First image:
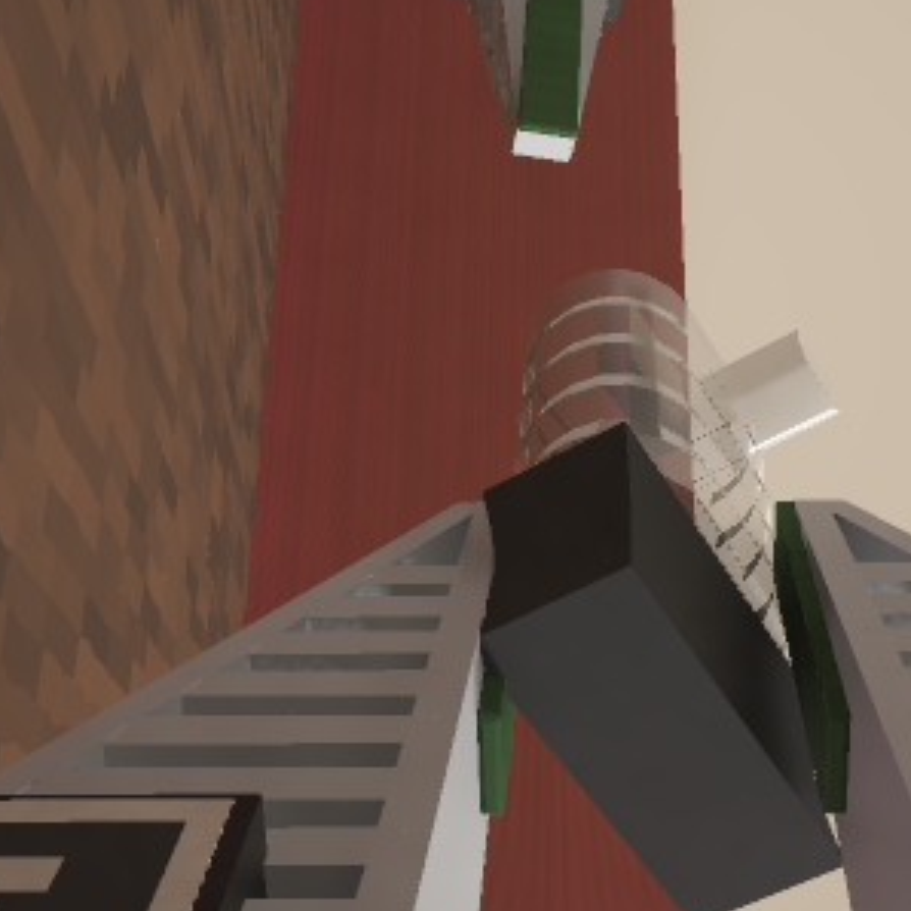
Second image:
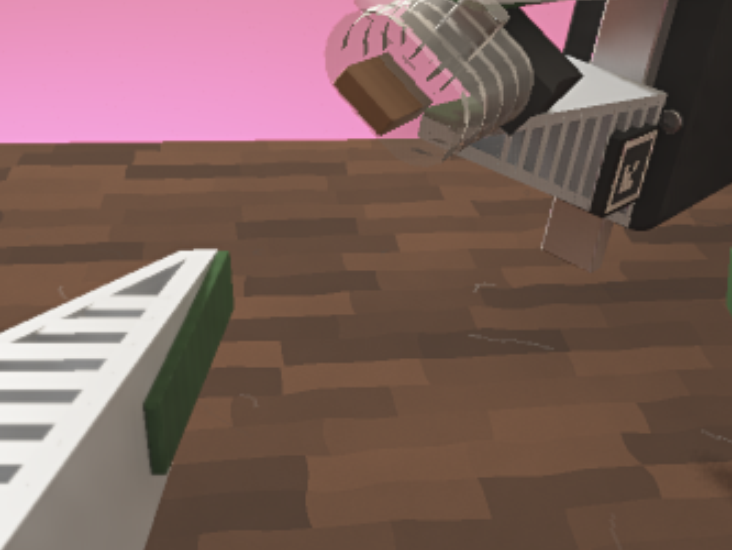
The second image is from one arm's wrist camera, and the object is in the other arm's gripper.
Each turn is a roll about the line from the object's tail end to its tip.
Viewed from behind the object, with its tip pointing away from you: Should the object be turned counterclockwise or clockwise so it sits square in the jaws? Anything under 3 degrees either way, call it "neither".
Clockwise
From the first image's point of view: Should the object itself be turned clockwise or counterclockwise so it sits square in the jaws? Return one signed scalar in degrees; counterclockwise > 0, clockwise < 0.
-30
